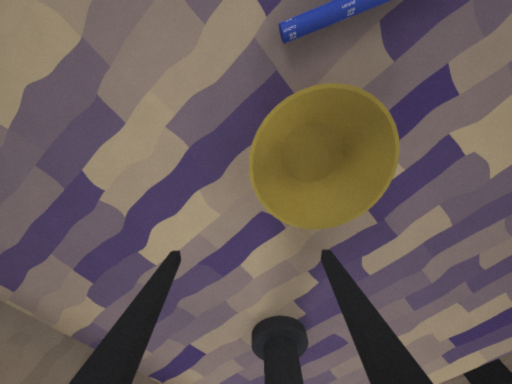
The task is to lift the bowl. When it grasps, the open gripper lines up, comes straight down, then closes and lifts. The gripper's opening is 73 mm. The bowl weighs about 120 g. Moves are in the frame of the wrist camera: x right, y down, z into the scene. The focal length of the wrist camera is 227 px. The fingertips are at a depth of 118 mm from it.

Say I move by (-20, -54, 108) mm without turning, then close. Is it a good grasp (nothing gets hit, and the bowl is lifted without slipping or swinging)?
No.
